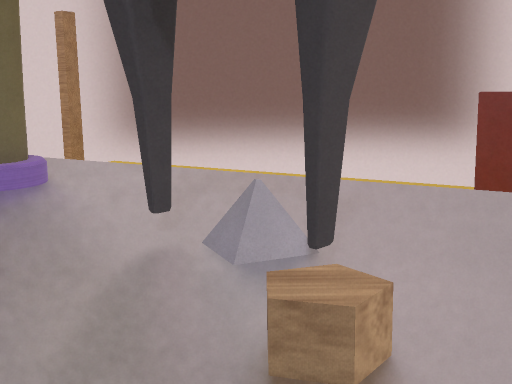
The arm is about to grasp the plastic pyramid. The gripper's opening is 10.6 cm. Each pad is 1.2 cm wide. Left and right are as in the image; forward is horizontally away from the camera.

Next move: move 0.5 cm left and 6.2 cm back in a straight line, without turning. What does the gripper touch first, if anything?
The pentagonal block
